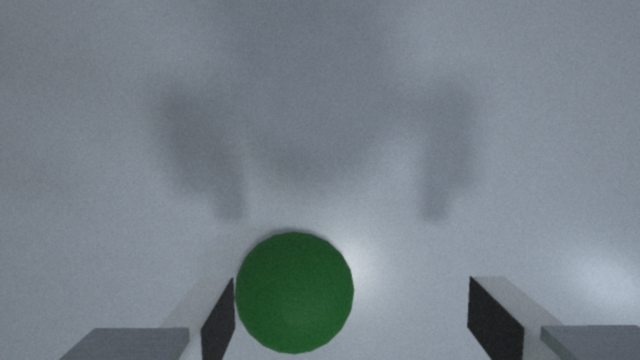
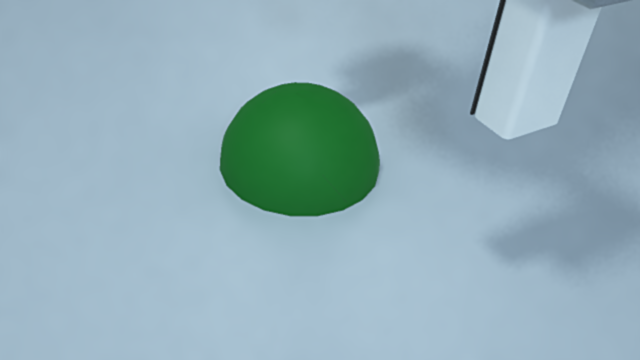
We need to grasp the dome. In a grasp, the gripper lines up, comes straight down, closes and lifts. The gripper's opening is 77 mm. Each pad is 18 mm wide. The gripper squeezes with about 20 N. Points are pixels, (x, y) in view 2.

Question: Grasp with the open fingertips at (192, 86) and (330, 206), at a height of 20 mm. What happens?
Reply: It slips out of the fingers as they lift.
